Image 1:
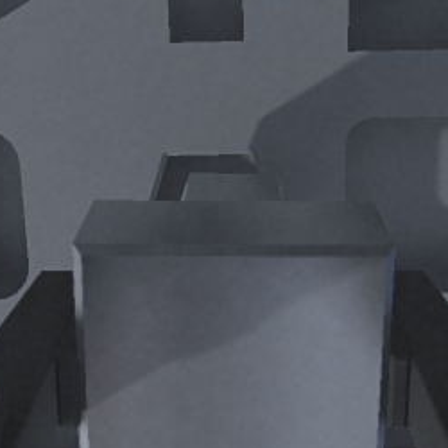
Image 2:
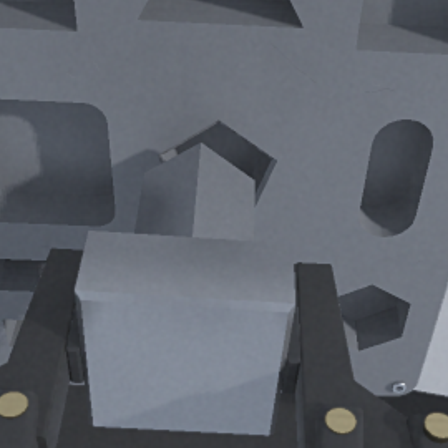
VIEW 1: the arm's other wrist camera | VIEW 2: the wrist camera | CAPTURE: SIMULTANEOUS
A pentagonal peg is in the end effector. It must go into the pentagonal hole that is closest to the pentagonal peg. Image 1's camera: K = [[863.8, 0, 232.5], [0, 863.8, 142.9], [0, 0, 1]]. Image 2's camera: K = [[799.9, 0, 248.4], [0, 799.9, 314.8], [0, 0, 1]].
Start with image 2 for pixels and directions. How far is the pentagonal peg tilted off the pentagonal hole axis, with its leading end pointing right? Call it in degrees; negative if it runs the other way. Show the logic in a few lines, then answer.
Leading end at (199, 187)
50 mm back along its center line: (184, 364)
If it were straight, that would be at (184, 364)
The difference has a component of 0.0 px left
At about 5.94 px/mm, that's 0.0 / 5.94 = 0.0 mm
Its back end leans asin(0.0 / 50) = 0° that way
=> 0
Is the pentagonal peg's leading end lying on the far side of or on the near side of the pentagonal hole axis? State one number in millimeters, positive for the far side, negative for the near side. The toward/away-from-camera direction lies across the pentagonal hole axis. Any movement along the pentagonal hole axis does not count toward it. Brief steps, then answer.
Image 2: leading end at (199, 187), pentagonal hole at (217, 174)
Image 1: leading end at (232, 227), pentagonal hole at (212, 211)
Let g be the gap along the axis, d the offset away from image 2's camera, and s the offset to the right in image 2
s ≈ -3.6 mm
In image 2 it looks 3.1 mm out along the axis: 0.58 g + 0.82 d + 0.01 s = 3.1
In image 1 it looks 2.4 mm out along the axis: 0.33 g - 0.94 d + 0.04 s = 2.4
Solving: g = 6.2 mm, d = -0.5 mm
=> -0.5
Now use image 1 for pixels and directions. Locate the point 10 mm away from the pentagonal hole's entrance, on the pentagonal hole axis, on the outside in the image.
(210, 232)
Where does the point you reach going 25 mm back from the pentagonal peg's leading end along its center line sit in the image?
(232, 290)
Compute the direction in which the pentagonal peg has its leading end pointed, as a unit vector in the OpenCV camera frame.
[0.00, -0.25, 0.97]
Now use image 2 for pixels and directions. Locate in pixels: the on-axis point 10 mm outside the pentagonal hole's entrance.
(215, 202)
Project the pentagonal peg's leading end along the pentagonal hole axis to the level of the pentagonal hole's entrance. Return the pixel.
(200, 170)
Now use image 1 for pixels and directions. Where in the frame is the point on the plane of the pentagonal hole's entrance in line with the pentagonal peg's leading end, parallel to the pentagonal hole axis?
(232, 215)
